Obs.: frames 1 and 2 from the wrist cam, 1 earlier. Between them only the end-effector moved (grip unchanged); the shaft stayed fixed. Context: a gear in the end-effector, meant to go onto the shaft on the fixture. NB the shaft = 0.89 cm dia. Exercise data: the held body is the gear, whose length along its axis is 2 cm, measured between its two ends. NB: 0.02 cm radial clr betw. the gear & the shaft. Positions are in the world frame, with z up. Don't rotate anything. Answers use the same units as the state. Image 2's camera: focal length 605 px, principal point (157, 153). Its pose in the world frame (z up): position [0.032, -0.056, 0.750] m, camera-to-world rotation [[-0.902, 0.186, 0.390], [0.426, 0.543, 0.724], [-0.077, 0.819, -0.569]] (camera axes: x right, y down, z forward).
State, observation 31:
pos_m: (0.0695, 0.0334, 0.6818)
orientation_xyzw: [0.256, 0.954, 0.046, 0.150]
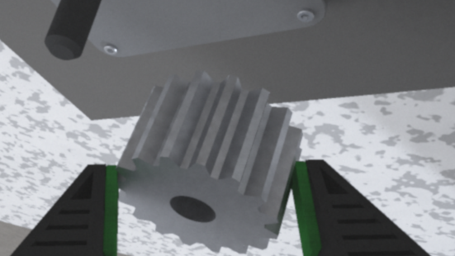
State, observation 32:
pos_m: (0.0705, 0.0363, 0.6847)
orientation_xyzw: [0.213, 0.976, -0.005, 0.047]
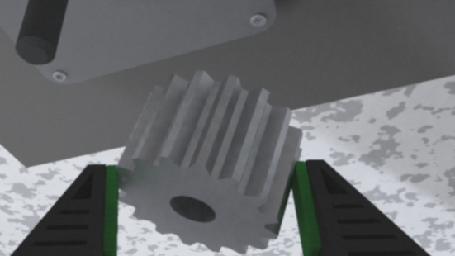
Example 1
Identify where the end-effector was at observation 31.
(0.0695, 0.0334, 0.6818)
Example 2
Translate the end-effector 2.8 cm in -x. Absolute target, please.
(0.0425, 0.0363, 0.6847)
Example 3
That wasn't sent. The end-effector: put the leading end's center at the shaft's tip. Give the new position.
(0.1074, 0.0159, 0.6702)
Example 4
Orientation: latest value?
[0.213, 0.976, -0.005, 0.047]
